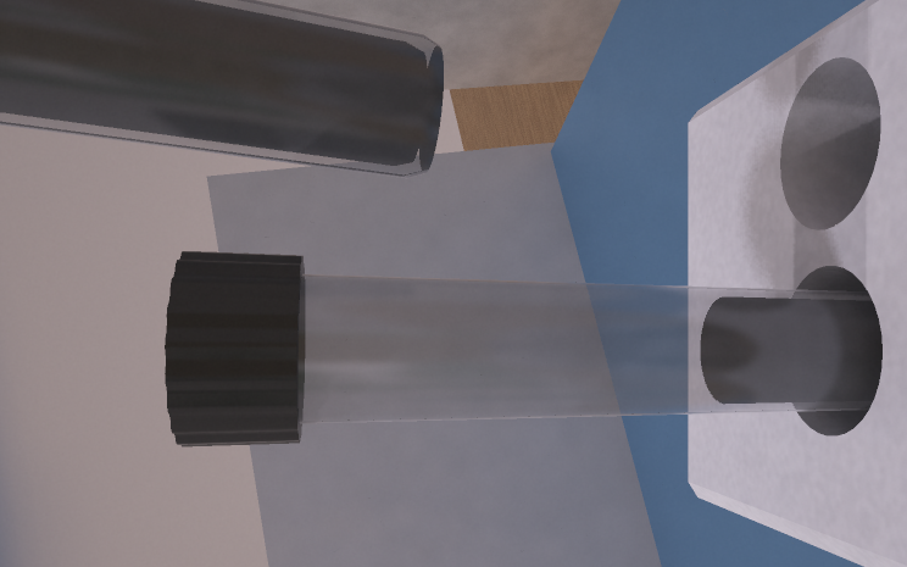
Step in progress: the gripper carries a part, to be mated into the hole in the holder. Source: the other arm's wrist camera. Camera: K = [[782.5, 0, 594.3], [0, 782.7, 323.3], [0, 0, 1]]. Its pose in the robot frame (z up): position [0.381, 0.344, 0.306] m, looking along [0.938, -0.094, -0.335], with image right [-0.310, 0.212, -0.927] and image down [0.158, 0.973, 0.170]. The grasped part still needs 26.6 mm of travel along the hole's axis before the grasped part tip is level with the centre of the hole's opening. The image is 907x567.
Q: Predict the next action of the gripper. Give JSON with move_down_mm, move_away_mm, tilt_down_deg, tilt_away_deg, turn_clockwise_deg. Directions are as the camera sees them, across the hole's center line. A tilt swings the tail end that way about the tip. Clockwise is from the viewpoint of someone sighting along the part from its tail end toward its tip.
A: {"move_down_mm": -0.2, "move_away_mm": -0.3, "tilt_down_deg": 4, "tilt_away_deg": 3, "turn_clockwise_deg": 0}
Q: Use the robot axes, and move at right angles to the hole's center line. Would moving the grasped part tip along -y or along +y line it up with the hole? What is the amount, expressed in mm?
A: 0 mm
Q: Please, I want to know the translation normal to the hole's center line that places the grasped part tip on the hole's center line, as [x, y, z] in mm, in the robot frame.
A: [-0.4, -0.1, 0.0]
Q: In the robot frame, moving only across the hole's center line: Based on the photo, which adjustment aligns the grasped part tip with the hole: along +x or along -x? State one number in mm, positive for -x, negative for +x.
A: 0
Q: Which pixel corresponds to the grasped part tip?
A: (430, 110)
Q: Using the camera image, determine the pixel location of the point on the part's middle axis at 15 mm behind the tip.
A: (136, 61)
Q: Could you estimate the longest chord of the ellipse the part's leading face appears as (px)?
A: 130
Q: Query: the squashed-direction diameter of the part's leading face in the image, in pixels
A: 21
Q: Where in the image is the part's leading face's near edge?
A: (441, 111)
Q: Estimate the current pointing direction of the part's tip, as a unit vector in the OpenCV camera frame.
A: [0.92, 0.06, 0.38]
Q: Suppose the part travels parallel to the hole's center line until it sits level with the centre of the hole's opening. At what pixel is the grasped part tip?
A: (822, 148)
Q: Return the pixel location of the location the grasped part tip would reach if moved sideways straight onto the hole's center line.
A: (431, 106)
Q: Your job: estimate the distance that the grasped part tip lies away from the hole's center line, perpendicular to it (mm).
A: 0
